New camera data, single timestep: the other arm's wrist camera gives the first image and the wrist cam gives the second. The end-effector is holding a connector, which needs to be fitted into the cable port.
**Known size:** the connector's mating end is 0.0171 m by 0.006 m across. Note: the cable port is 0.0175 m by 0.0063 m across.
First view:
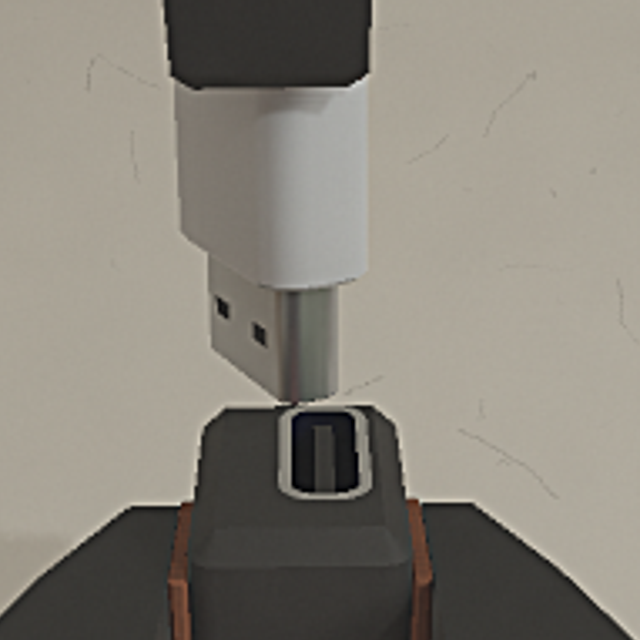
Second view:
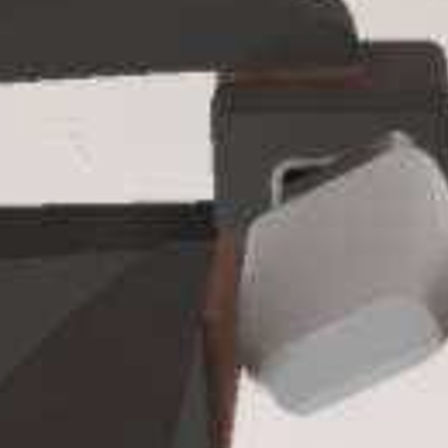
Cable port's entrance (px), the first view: (324, 449)
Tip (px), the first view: (272, 369)
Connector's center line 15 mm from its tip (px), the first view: (268, 213)
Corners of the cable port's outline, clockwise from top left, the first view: (291, 410), (354, 410), (361, 493), (290, 494)
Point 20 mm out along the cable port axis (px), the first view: (322, 249)
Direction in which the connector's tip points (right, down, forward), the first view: [0.01, 0.88, 0.48]
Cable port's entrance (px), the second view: (352, 190)
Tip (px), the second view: (349, 180)
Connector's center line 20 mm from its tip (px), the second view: (350, 253)
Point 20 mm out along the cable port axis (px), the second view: (350, 260)
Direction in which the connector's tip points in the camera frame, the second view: [0.00, -0.41, 0.91]
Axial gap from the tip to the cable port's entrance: 8.5 mm
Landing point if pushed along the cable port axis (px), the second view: (350, 153)
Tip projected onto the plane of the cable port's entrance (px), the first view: (274, 451)
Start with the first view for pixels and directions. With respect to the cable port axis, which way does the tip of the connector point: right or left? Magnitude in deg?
0°
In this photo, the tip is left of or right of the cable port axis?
Left
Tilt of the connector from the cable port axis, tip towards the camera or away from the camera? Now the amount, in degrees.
1° towards
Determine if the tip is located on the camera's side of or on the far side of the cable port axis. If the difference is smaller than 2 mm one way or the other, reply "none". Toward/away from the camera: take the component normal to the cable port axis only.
none
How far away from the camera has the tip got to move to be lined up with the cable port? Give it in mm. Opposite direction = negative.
0.2
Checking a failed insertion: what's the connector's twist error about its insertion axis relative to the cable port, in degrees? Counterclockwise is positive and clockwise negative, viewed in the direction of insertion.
27°
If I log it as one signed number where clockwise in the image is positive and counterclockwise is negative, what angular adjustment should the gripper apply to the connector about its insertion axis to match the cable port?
27°
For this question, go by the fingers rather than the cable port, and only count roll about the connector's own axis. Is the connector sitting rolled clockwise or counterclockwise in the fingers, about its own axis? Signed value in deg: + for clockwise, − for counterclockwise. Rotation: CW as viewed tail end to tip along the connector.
-27
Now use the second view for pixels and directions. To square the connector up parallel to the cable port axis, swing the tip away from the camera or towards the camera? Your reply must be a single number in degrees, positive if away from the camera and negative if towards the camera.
0
